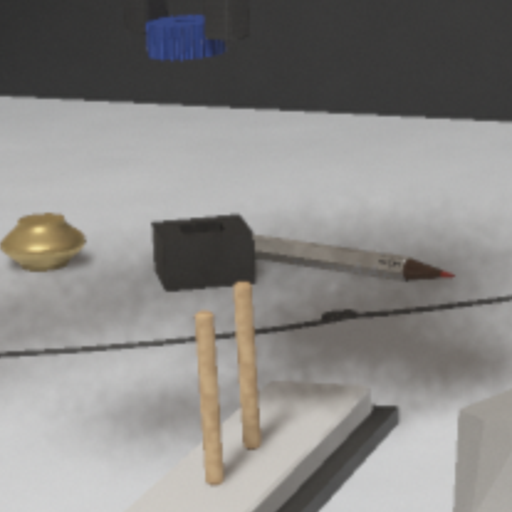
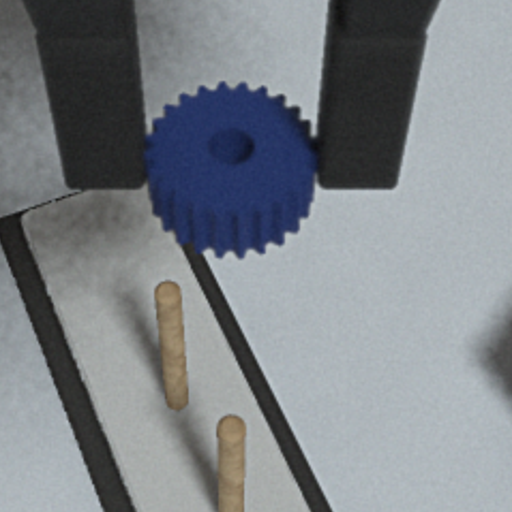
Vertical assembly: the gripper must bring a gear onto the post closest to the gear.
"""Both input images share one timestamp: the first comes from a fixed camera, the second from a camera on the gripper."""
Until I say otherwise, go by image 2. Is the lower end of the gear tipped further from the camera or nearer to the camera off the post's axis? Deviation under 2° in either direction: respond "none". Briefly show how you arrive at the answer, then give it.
If it were straight, the gear would be seen about 36° from end-on
It's seen about 36° from end-on
Its back end leans 36 - 36 = 0°
Answer: none
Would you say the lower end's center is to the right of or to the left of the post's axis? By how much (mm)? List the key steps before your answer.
Lower end at (231, 189), post at (231, 425)
Gap along the axis ≈ 74.6 mm
Pushed straight on, it lands at (231, 425)
Its miss has a component of 0.0 px to the left
Scale that way ≈ 5.4 px/mm
Offset = 0.0 / 5.4 = 0.0 mm
Answer: 0.0 mm
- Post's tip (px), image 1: (203, 312)
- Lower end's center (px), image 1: (187, 53)
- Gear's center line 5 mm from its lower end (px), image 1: (185, 35)
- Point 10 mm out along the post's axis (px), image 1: (201, 278)
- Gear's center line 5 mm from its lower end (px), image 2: (231, 167)
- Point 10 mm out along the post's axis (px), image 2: (231, 402)
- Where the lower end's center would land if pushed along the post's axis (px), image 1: (203, 312)
